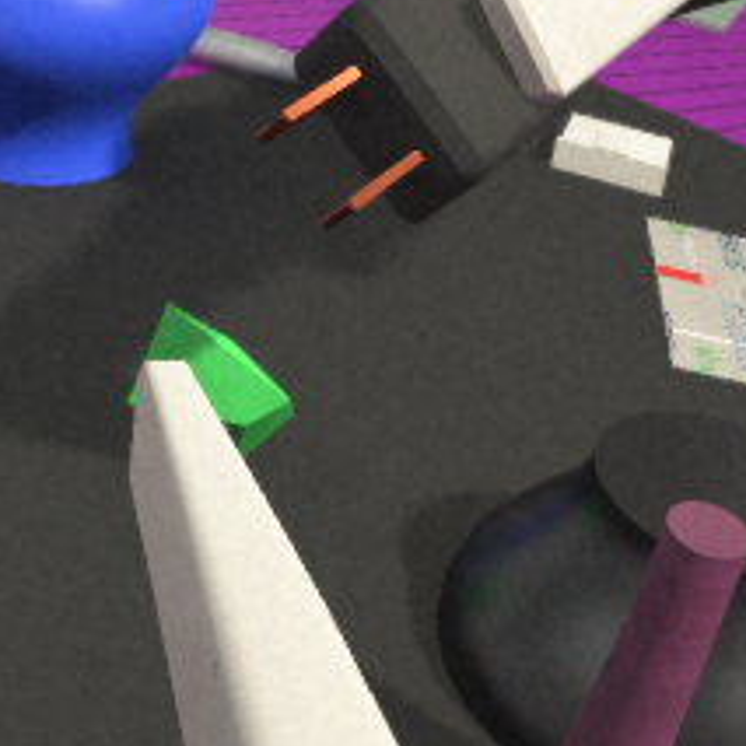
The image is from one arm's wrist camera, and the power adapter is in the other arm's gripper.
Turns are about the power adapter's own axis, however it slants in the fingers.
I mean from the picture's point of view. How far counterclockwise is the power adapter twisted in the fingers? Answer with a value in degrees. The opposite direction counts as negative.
+15.6

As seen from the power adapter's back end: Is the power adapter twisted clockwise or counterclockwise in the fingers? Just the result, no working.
Clockwise
